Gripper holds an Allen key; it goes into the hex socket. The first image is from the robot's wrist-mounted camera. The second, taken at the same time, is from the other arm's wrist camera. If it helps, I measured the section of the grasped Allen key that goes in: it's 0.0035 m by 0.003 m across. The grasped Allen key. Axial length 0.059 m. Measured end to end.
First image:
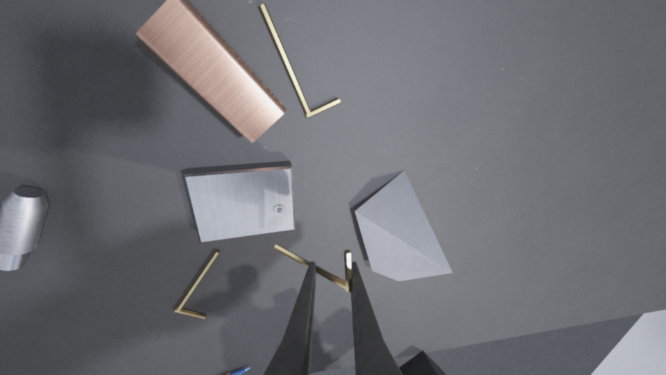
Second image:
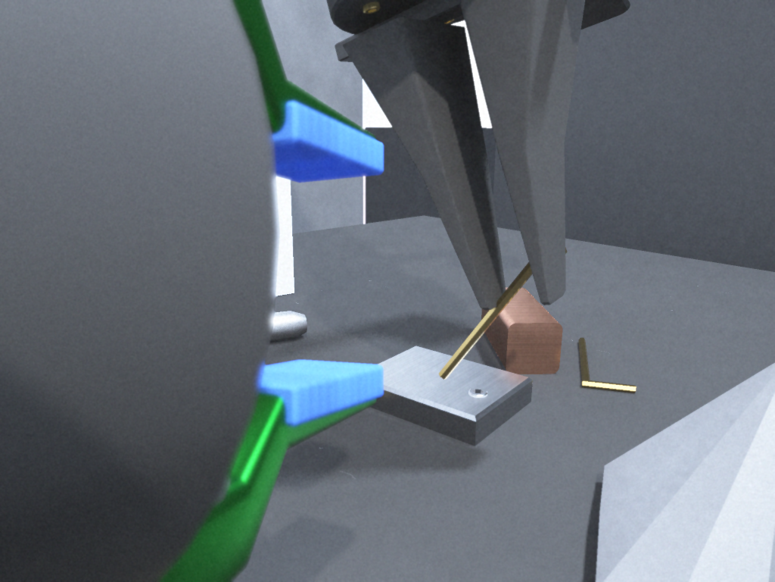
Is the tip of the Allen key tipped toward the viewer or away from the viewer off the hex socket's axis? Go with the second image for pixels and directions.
Away
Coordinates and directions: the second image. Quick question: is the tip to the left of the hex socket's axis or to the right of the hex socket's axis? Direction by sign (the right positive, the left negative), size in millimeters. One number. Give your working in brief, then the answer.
Tip at (442, 376), hex socket at (478, 391)
Gap along the axis ≈ 11.4 mm
Pushed straight in, it lands at (441, 405)
Its miss has a component of 36.2 px to the left
Scale that way ≈ 2.72 px/mm
Offset = 36.2 / 2.72 = 13.3 mm
Final answer: -13.3
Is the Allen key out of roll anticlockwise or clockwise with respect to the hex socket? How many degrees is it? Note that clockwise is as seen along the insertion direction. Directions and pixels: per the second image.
Unclear from this view: somewhere between 28° clockwise and 19° anticlockwise. I'd look again from closer, or from another side.
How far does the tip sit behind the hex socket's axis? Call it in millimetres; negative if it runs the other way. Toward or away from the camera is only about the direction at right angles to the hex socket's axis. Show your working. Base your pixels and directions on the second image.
The second image: tip at (442, 376), hex socket at (478, 391)
The first image: tip at (276, 246), hex socket at (279, 210)
Let g be the gap along the axis, d the offset away from the second image's camera, and s the offset to the right in the second image
s ≈ -13.3 mm
In the second image it looks 4.3 mm out along the axis: 0.91 g + 0.42 d + 0.01 s = 4.3
In the first image it looks 21.7 mm out along the axis: 0.5 g - 0.78 d - 0.38 s = 21.7
Solving: g = 11.4 mm, d = -14.1 mm
Final answer: -14.1
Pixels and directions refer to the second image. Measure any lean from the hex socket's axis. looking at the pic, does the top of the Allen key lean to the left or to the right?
right
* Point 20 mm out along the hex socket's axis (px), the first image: (282, 227)
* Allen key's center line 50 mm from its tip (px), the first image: (338, 281)
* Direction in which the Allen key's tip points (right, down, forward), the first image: [-0.75, -0.19, 0.63]
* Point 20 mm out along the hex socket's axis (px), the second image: (480, 341)
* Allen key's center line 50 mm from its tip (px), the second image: (527, 271)
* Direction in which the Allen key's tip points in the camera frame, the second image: [-0.50, 0.73, 0.47]
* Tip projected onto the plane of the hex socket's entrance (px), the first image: (274, 236)
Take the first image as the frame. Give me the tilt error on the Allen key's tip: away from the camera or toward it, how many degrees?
Away from the camera, 6°
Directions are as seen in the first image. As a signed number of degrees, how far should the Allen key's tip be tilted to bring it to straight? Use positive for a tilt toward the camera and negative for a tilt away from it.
+6°
